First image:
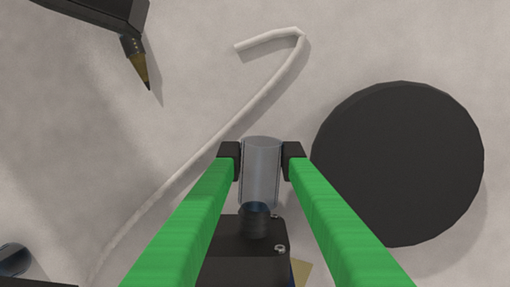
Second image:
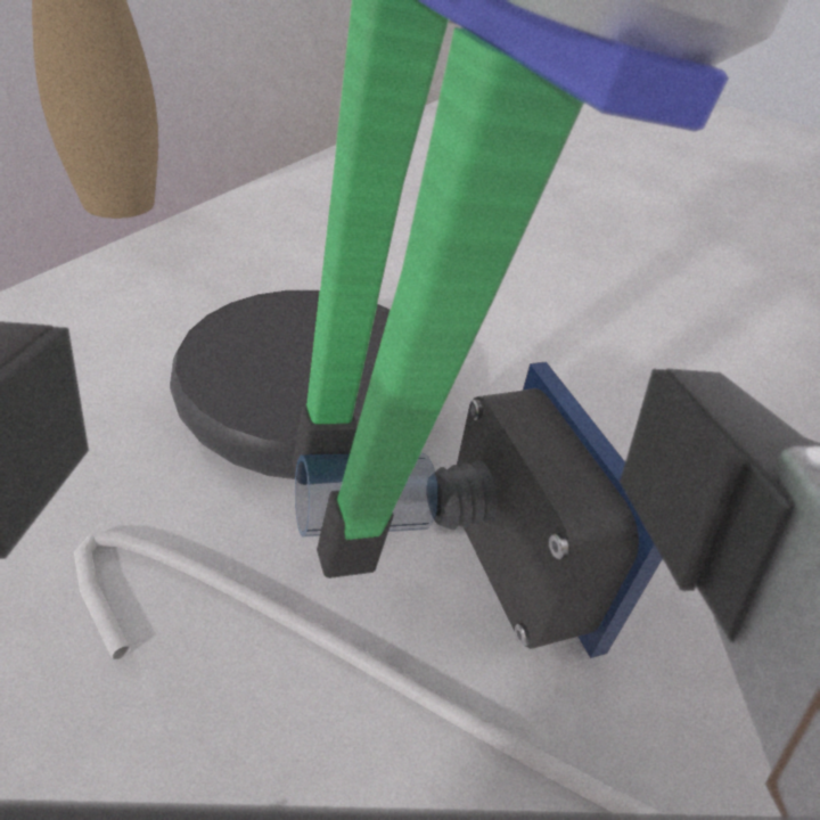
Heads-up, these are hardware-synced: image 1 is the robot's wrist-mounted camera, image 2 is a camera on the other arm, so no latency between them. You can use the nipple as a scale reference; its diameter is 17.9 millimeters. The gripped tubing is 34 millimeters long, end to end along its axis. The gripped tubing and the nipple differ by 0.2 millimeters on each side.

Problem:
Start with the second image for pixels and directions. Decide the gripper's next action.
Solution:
Swing the gripped tubing's rear end 7° down in the image and 3° away from the camera, pivoting on its leading end. Move the gripped tubing 3.1 mm down in the image and 0.8 mm away from the camera. Then guide it straight on.
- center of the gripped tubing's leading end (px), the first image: (257, 202)
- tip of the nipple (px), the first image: (254, 205)
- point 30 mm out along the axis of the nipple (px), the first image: (254, 151)
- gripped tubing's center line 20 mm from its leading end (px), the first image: (260, 167)
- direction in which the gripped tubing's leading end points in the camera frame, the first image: [-0.07, 0.95, 0.30]
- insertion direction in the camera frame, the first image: [0.00, 0.98, 0.18]
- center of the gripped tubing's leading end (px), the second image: (424, 491)
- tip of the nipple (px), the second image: (435, 500)
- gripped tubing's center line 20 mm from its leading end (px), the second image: (353, 493)
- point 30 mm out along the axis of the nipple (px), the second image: (329, 520)
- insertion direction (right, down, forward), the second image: [0.94, -0.13, 0.31]
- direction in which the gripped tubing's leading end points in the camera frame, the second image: [0.94, 0.01, 0.34]
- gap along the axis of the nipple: 3.1 mm
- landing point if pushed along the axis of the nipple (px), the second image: (434, 489)
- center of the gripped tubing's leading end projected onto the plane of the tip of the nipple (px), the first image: (257, 207)
